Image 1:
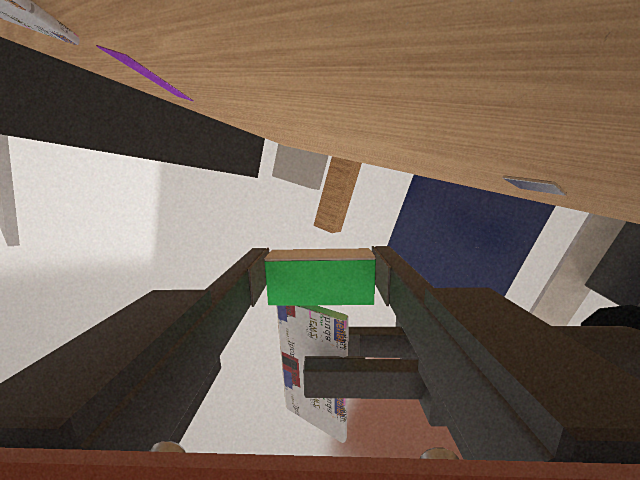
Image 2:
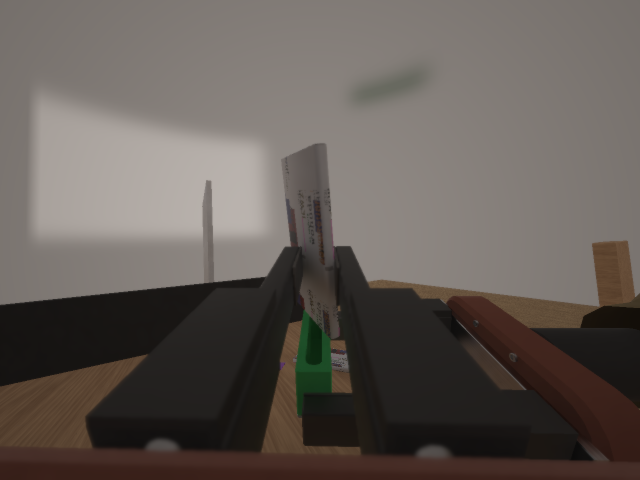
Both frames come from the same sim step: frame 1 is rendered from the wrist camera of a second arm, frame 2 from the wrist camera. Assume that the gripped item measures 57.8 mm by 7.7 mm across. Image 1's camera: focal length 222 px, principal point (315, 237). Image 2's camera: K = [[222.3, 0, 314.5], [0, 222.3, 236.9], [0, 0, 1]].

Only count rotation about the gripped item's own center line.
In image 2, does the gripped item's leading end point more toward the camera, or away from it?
Away

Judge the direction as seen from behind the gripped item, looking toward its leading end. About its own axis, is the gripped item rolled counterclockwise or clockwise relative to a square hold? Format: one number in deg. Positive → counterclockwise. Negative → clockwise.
+28.1

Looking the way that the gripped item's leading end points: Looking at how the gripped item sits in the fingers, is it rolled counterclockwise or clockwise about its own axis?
Counterclockwise
